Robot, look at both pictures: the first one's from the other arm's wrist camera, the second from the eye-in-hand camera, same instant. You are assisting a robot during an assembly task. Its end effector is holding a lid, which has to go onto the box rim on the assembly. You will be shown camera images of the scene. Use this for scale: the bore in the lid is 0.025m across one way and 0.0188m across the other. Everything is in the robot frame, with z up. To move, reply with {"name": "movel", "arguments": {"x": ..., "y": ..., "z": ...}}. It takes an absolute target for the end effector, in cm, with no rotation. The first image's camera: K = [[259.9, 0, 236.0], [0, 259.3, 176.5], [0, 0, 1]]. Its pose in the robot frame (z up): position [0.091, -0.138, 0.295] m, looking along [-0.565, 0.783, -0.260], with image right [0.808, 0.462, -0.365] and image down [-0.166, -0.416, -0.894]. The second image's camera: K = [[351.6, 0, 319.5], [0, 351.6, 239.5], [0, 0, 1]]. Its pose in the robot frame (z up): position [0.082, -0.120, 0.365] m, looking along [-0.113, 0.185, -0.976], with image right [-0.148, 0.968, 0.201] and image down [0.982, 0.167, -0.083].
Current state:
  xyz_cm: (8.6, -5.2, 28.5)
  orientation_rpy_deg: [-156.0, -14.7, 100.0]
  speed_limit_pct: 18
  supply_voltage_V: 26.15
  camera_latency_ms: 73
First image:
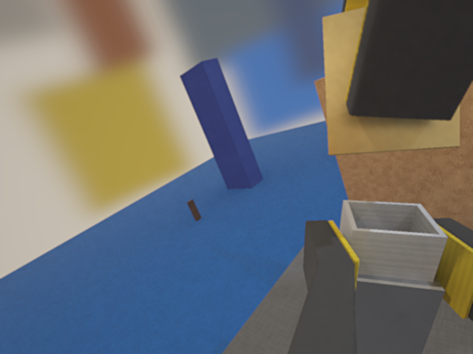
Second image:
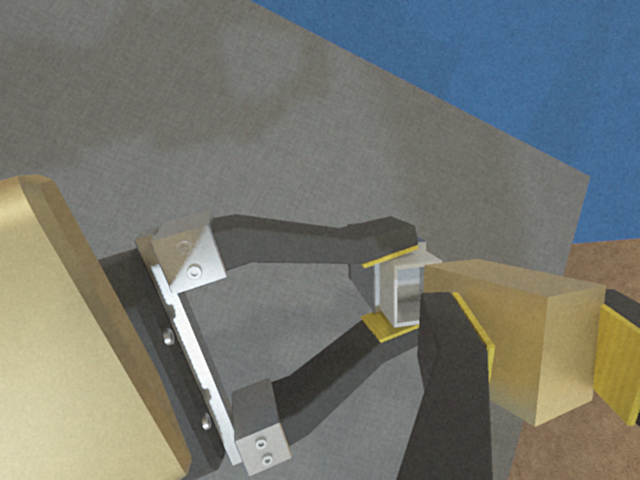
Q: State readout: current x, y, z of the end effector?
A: (8.6, -5.2, 28.5)

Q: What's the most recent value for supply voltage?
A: 26.15 V

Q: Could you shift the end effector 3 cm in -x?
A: {"name": "movel", "arguments": {"x": 5.6, "y": -5.2, "z": 28.5}}
